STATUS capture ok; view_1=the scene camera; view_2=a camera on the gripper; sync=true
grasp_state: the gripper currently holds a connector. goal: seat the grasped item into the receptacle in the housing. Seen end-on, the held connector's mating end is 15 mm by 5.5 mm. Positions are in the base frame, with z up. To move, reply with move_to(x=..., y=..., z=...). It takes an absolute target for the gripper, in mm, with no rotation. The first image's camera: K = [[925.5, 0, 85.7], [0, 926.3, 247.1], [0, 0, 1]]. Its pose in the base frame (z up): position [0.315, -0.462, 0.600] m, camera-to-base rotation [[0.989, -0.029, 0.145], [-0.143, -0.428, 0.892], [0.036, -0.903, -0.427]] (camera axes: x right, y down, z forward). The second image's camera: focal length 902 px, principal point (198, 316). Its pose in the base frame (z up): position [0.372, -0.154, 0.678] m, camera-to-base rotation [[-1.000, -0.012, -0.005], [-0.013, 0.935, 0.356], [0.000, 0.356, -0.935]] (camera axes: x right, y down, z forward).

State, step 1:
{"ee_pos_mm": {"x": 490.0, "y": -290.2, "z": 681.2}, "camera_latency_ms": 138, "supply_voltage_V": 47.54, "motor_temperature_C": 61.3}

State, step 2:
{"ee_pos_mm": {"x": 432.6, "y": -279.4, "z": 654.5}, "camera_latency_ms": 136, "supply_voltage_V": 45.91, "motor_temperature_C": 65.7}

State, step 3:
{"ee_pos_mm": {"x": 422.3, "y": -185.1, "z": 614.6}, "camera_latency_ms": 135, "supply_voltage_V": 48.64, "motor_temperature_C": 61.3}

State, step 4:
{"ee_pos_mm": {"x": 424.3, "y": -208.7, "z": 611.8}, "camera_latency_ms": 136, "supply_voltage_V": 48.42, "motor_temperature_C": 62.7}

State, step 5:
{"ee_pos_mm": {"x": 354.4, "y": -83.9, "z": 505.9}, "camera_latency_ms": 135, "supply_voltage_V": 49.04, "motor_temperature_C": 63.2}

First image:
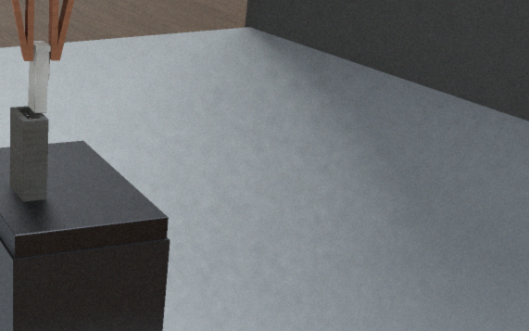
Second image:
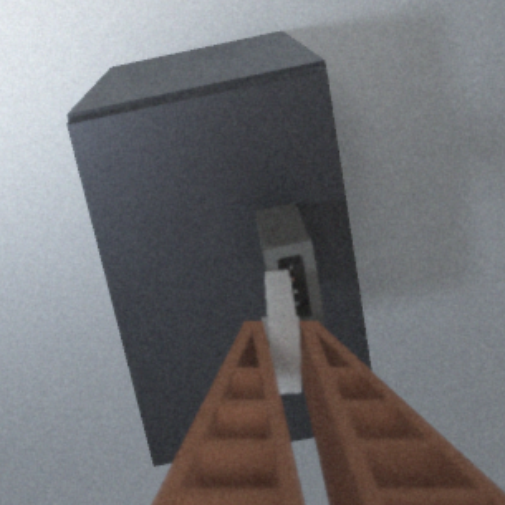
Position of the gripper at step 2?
{"x": 432.6, "y": -279.4, "z": 654.5}
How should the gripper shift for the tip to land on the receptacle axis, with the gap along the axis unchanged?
move_to(x=350.6, y=-86.7, z=505.9)
